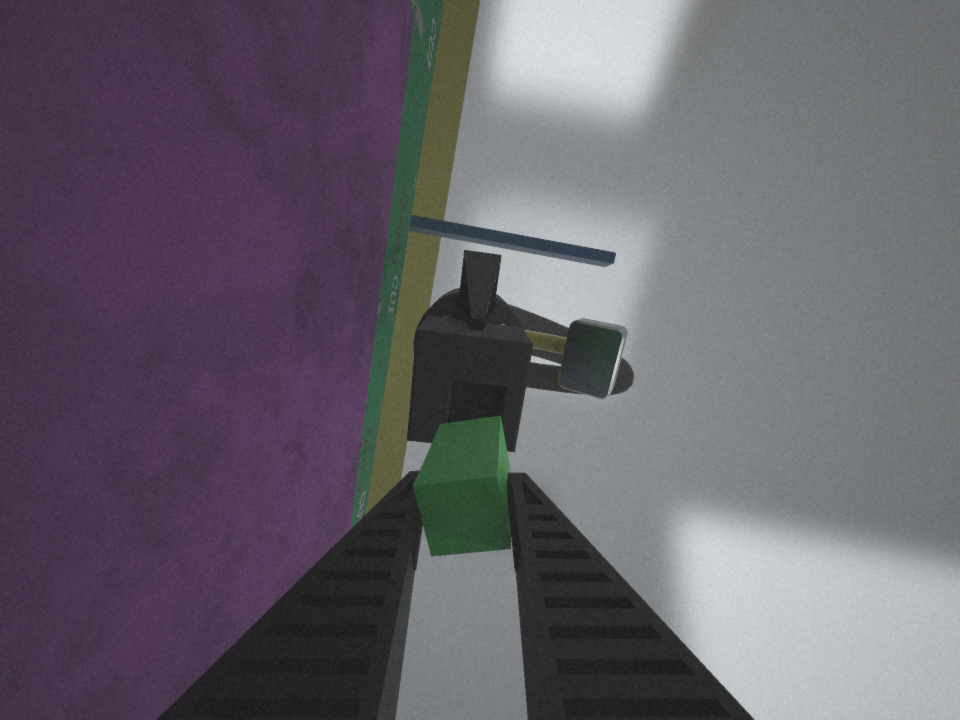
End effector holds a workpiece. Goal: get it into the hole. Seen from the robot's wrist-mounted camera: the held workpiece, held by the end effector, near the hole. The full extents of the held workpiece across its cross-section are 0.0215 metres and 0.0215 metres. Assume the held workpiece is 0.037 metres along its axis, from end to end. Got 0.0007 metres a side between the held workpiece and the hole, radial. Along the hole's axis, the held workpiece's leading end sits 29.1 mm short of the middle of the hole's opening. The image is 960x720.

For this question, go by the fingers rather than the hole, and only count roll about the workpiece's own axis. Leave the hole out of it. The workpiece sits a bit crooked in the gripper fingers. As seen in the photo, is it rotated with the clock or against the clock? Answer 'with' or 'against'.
against
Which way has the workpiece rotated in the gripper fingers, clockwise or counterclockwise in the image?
Counterclockwise
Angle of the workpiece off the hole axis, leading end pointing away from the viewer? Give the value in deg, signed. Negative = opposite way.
1
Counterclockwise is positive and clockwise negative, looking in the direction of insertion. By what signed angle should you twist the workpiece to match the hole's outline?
-18°
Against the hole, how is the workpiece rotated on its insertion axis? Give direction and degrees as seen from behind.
Anticlockwise 18°
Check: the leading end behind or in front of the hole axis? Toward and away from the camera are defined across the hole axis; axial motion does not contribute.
Behind
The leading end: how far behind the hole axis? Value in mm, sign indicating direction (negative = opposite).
3
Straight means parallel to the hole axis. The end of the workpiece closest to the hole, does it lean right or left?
It leans right.
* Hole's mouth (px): [475, 409]
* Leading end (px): [475, 447]
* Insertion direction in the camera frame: [-0.02, -0.26, 0.97]
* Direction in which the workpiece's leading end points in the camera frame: [0.08, -0.25, 0.97]
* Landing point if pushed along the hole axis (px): [475, 414]
